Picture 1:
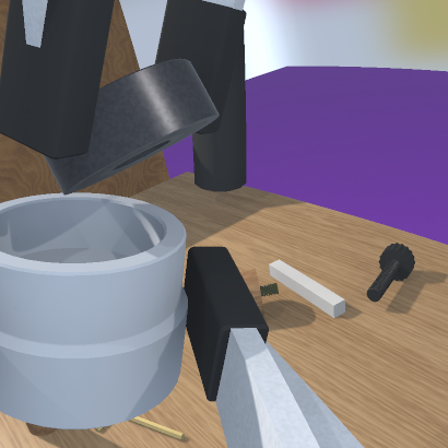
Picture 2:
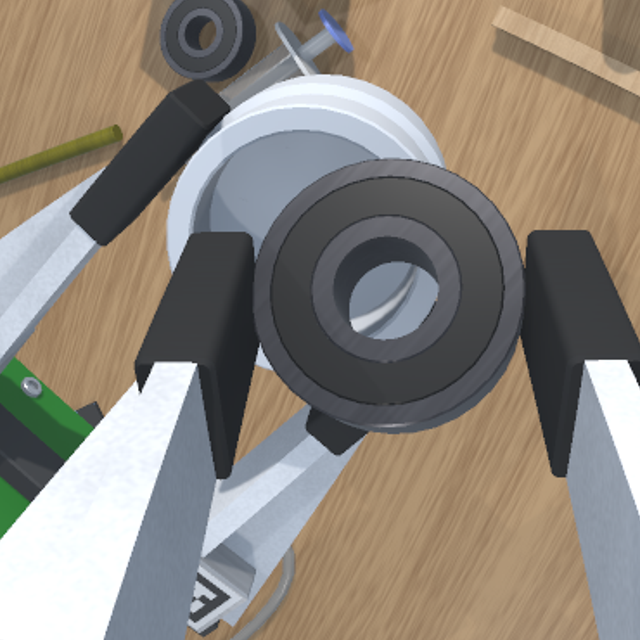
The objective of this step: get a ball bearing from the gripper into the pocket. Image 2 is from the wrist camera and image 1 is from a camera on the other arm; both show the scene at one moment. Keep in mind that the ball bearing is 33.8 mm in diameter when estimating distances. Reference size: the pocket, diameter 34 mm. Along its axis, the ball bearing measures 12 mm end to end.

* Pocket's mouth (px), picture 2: x=303, y=247
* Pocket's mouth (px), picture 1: x=73, y=224
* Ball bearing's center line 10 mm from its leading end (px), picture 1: x=117, y=109
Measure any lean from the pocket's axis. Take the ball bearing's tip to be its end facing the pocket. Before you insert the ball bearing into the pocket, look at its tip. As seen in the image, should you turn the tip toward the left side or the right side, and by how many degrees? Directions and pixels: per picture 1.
The left side, 28 degrees
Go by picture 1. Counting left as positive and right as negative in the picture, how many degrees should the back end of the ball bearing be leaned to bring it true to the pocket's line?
-28°
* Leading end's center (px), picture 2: x=396, y=308
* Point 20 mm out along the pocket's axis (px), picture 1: x=72, y=118
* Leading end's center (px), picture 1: x=141, y=155
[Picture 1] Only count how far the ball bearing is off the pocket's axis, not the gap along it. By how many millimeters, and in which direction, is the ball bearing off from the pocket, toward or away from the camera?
7.2 mm away from the camera
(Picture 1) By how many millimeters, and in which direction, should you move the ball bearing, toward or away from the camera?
7.2 mm toward the camera
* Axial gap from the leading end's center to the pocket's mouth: 11.9 mm
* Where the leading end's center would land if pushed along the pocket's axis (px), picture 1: x=139, y=213
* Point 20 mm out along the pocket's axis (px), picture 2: x=283, y=294
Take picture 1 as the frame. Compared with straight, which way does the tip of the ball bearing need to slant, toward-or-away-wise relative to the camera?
Away from the camera
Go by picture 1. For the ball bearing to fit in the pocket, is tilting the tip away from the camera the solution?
Yes
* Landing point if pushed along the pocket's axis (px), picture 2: x=398, y=279
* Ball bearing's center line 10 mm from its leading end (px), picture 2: x=387, y=290
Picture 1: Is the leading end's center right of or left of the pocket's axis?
Right
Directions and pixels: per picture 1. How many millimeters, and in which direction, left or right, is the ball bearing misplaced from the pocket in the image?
12.7 mm, right
